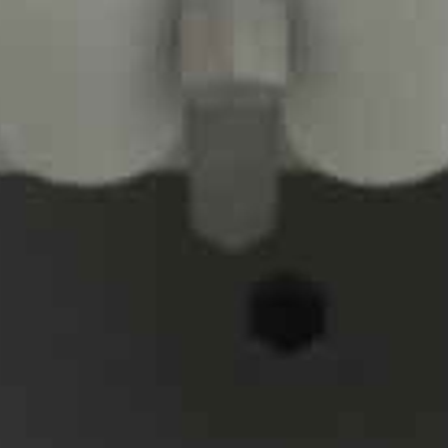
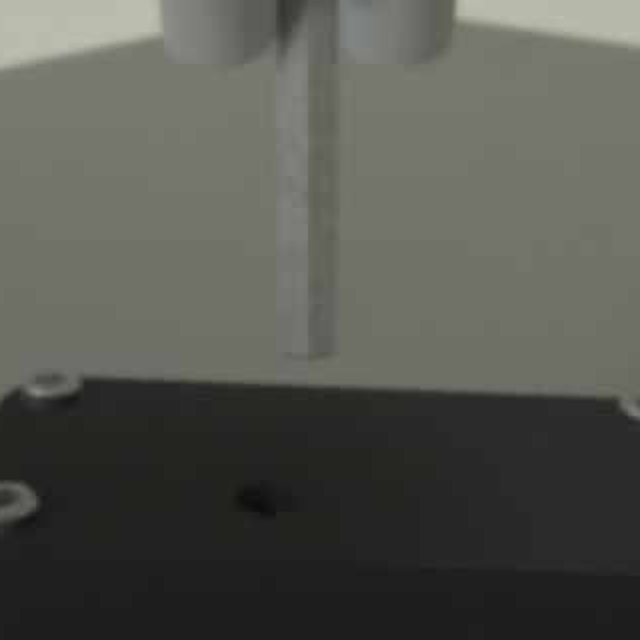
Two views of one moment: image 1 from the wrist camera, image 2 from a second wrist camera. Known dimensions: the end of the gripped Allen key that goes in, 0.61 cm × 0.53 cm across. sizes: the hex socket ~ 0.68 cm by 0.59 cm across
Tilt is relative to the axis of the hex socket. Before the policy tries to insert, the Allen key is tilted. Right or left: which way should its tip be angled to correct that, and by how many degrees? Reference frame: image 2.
Left, 2.4 degrees

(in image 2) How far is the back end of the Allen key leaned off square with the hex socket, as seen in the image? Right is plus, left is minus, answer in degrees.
-2.4°

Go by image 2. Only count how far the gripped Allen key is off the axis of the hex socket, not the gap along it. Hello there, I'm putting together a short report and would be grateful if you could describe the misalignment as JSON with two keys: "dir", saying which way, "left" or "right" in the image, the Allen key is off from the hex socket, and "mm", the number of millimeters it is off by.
{"dir": "right", "mm": 3.3}

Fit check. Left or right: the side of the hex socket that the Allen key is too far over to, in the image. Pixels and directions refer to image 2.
Right

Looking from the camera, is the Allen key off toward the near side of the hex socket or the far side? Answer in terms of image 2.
Near side

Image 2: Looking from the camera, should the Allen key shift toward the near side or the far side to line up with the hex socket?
Far side
